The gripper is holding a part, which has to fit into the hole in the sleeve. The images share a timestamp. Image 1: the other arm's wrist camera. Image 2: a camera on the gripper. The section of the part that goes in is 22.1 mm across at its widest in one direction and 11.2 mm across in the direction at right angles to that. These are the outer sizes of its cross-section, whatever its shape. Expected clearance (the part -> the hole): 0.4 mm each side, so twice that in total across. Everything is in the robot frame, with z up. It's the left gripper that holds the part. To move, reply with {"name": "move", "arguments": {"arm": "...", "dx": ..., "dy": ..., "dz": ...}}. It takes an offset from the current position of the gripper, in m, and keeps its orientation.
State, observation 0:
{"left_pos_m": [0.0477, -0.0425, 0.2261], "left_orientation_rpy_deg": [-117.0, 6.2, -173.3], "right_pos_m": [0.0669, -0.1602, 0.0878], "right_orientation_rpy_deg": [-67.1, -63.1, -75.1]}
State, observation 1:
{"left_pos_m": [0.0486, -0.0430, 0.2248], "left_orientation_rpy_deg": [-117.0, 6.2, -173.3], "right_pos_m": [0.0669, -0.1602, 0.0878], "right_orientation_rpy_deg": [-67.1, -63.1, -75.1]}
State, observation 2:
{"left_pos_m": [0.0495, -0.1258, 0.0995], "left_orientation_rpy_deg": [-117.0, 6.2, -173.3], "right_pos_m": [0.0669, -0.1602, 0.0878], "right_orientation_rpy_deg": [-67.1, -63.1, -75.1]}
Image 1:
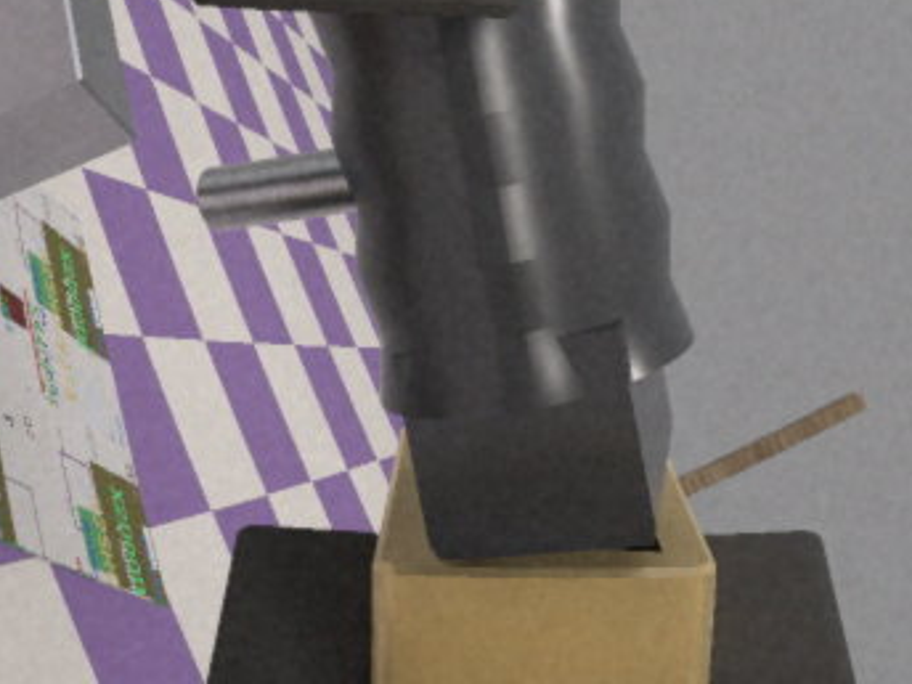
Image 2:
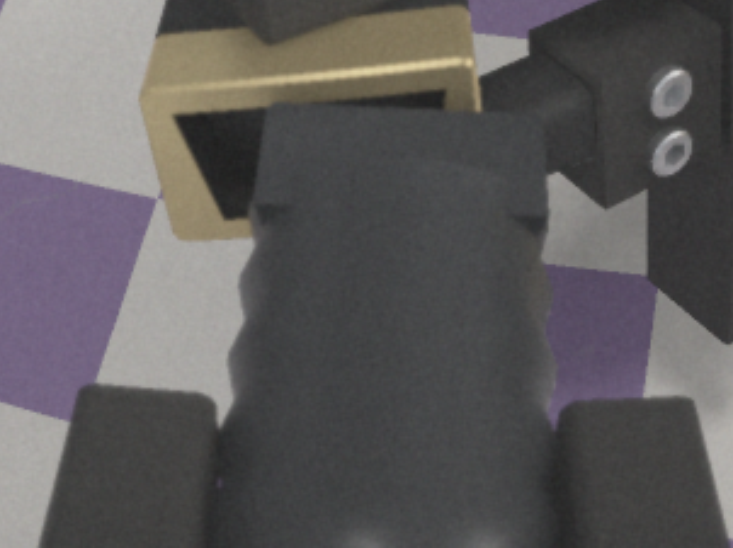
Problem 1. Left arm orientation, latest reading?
[-117.0, 6.2, -173.3]
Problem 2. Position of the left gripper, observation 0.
[0.0477, -0.0425, 0.2261]
